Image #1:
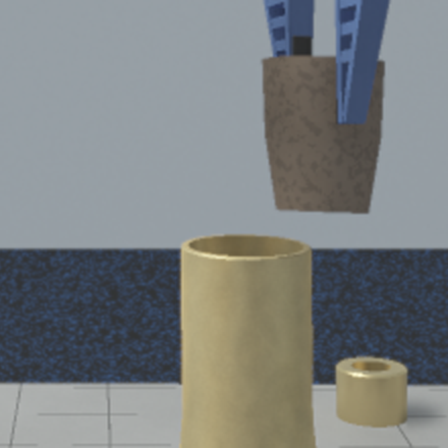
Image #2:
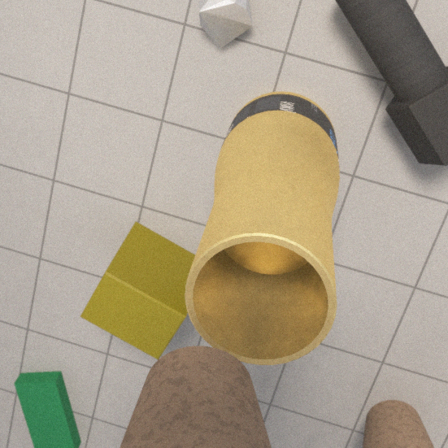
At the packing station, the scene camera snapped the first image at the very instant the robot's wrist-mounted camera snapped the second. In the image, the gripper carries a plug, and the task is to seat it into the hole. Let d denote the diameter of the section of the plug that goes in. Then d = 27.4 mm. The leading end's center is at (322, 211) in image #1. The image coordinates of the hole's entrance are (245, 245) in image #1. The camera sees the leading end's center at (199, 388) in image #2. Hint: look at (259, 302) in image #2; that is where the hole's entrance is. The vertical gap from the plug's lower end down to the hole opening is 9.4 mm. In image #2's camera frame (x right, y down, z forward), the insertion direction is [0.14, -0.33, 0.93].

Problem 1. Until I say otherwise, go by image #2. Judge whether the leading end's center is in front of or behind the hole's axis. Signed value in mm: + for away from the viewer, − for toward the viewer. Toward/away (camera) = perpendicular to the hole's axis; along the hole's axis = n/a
17

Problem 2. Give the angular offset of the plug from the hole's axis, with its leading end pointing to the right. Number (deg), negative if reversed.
-8

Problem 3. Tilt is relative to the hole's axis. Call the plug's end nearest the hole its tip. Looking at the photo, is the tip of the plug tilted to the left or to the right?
To the left.

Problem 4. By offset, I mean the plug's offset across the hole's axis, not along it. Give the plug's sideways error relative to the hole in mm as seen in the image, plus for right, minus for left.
-9 mm

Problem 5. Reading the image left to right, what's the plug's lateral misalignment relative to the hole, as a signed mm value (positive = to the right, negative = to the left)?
-9 mm

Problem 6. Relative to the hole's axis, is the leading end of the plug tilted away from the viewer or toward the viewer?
toward

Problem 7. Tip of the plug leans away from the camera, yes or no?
No
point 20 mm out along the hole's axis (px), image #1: (245, 163)
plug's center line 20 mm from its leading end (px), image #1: (322, 126)
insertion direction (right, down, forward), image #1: [0.01, 1.00, -0.01]
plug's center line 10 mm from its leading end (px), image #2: (197, 427)
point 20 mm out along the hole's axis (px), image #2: (251, 364)
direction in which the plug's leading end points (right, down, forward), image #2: [0.01, -0.40, 0.92]
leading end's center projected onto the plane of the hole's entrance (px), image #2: (206, 359)
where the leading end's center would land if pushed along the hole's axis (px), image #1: (322, 251)

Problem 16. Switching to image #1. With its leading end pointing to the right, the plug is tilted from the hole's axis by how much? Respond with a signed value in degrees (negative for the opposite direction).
-1

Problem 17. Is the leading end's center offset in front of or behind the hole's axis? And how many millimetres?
5 mm in front
